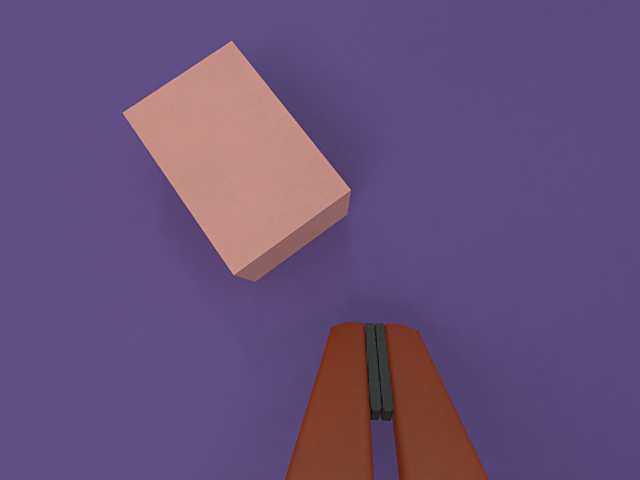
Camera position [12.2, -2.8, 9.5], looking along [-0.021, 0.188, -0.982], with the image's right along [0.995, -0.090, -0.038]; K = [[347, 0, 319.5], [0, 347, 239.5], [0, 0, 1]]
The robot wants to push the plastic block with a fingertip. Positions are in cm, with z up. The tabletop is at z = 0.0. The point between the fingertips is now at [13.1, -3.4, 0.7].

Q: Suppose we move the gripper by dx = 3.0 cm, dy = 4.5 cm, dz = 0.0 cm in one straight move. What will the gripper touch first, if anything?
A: Nothing

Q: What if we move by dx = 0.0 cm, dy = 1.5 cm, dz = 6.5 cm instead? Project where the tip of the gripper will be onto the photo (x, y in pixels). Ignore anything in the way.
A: [457, 163]

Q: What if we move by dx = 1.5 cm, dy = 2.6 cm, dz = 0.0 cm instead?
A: [418, 219]

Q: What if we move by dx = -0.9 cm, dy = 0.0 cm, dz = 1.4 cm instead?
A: [335, 337]

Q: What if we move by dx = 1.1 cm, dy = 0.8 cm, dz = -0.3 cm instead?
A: [412, 292]

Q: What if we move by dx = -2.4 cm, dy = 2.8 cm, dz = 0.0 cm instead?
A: [269, 224]
